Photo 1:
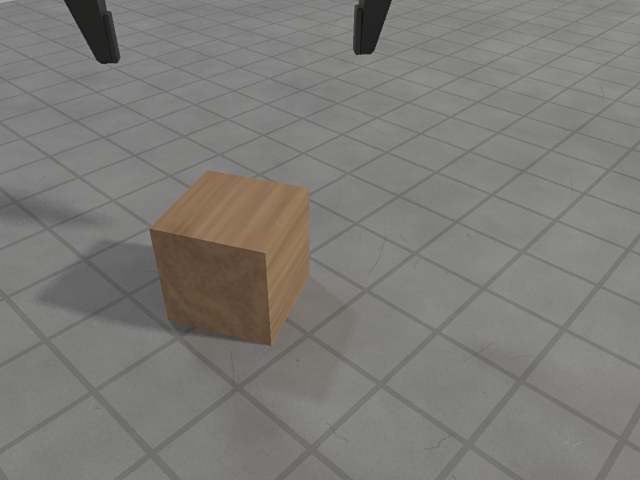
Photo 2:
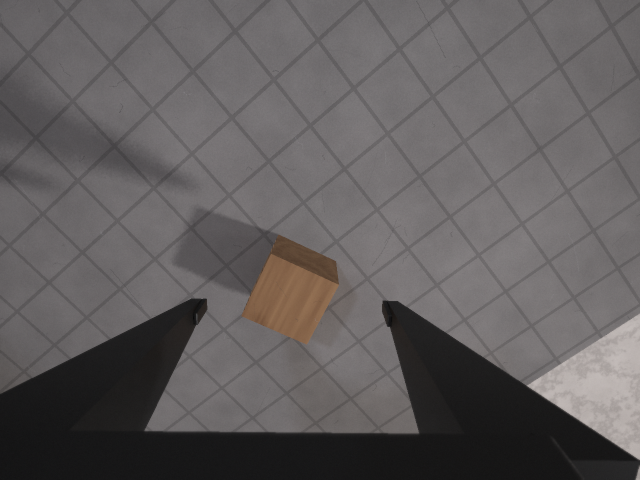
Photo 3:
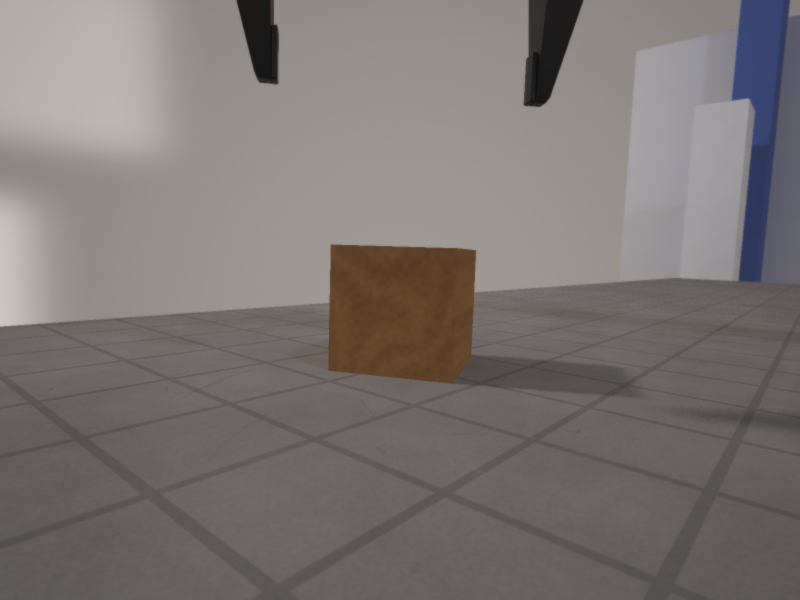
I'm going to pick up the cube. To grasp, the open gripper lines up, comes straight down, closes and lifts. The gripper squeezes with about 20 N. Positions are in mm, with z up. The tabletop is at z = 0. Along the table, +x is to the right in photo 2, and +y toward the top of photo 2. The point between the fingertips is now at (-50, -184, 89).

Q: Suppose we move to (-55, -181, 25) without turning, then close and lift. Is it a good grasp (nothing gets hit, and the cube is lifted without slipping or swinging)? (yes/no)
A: no

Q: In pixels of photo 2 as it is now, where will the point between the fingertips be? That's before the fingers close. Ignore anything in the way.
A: (291, 255)
